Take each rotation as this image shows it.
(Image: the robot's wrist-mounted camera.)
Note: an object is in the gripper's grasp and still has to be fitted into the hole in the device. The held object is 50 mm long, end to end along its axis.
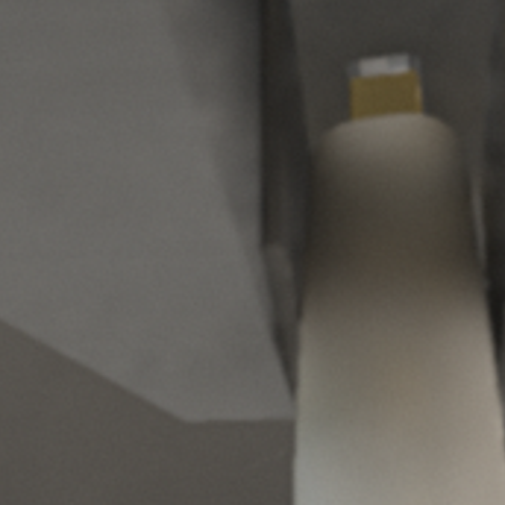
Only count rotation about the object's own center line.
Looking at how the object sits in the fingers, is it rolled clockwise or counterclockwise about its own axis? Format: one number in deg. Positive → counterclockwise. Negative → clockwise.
6

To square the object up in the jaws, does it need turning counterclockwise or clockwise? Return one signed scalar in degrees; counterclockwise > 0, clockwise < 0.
-6
